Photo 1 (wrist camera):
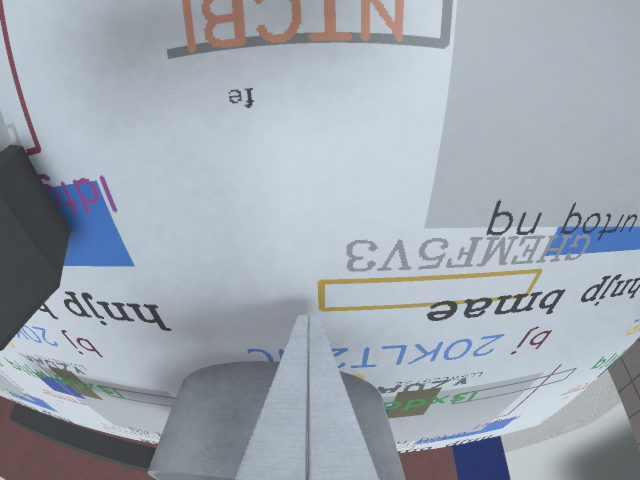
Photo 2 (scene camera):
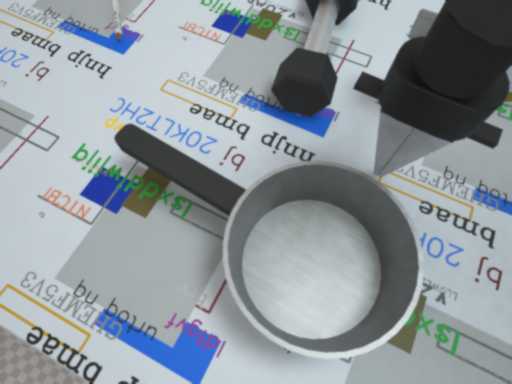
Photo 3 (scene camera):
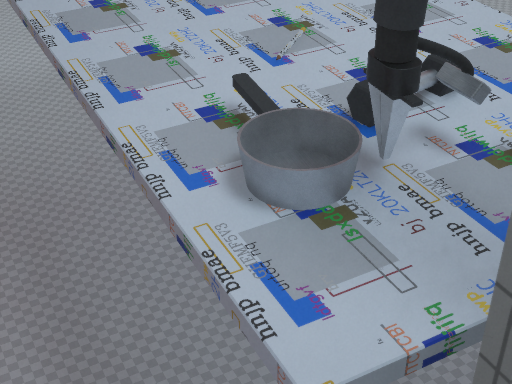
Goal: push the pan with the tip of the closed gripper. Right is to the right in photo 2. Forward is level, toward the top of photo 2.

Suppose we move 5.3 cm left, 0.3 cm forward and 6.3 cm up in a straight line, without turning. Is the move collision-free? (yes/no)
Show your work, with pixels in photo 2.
Path of the gripper's tip: (378, 172) to (336, 132)
Height above the table: 0.9 cm to 7.2 cm
Nothing is in the way.
Answer: yes
